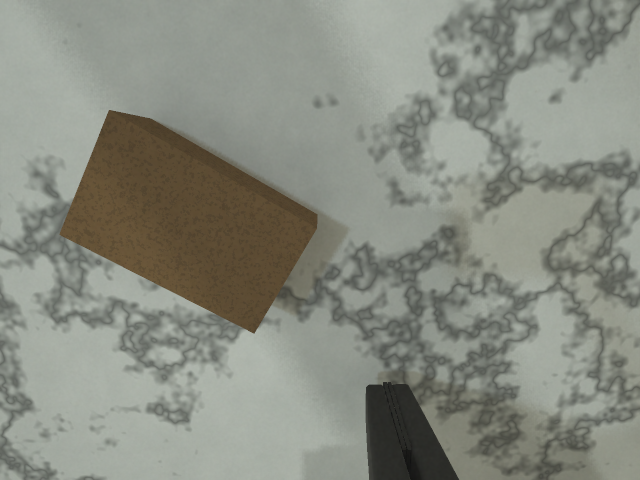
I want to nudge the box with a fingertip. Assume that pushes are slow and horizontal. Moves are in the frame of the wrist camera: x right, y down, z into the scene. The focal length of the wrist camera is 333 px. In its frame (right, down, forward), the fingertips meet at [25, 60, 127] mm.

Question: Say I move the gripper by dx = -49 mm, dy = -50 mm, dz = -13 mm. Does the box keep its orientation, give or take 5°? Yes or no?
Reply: Yes
